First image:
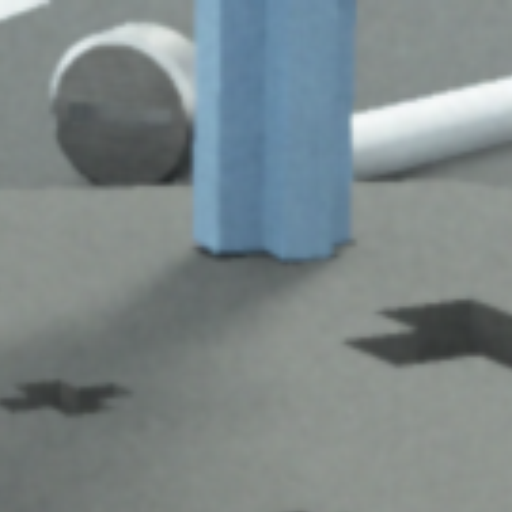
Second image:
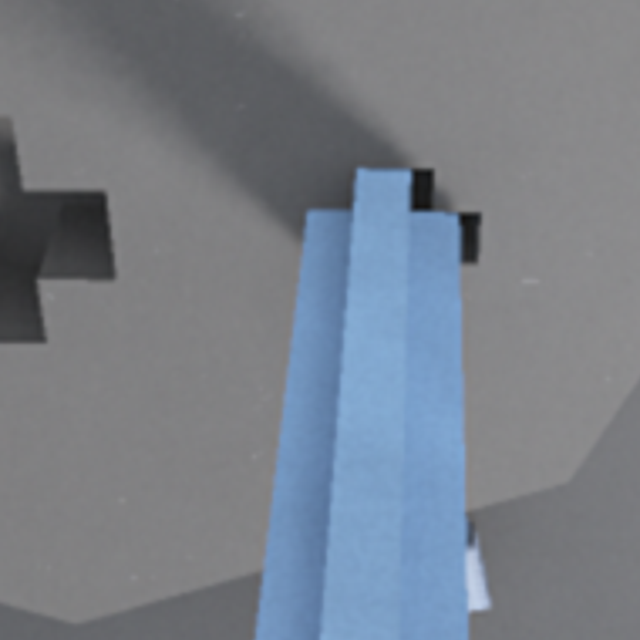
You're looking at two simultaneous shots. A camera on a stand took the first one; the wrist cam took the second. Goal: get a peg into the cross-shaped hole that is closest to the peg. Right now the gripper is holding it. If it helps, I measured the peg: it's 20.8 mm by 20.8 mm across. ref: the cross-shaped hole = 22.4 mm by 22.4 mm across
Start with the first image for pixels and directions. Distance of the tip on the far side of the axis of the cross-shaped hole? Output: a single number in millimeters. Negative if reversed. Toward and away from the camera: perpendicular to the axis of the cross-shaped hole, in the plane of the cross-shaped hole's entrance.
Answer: -3
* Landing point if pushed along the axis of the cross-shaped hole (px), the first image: (272, 250)
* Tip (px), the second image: (382, 229)
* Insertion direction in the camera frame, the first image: [-0.03, 0.91, 0.41]
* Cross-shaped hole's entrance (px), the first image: (275, 245)
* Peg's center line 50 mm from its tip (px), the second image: (370, 480)
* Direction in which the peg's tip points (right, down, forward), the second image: [0.05, -0.62, 0.78]
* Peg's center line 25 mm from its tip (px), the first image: (275, 65)
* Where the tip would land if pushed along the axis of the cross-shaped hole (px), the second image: (382, 227)
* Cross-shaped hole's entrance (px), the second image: (400, 238)
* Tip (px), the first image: (272, 246)
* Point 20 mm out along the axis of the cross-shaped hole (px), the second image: (402, 321)
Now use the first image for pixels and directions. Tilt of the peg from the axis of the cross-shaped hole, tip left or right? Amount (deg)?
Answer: Left, 3°
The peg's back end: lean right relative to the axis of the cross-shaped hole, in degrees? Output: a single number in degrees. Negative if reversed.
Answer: +3
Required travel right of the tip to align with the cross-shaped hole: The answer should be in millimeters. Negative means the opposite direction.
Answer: 0
